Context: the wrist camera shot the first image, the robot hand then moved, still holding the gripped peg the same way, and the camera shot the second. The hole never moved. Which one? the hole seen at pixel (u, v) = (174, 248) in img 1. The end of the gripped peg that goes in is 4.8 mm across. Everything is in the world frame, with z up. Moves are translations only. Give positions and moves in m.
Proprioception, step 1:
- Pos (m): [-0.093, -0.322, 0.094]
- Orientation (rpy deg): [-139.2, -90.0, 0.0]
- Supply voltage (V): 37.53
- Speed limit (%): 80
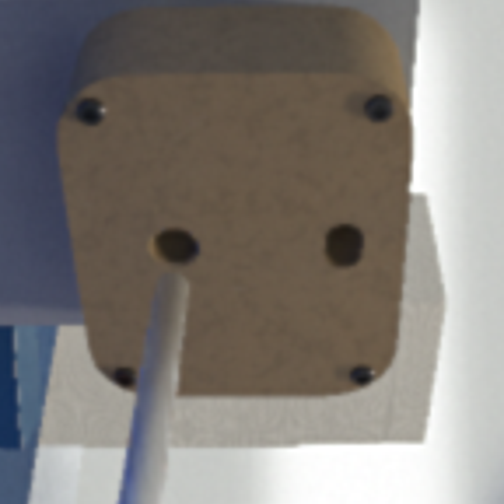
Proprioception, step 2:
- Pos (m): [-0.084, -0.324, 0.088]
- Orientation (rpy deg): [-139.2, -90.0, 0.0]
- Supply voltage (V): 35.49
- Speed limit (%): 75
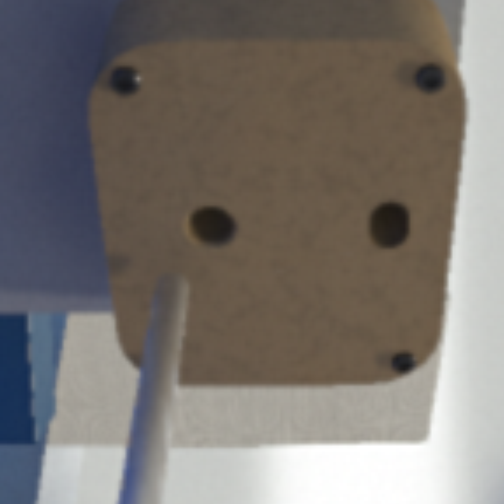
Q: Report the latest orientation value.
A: [-139.2, -90.0, 0.0]
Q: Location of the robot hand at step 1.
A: [-0.093, -0.322, 0.094]
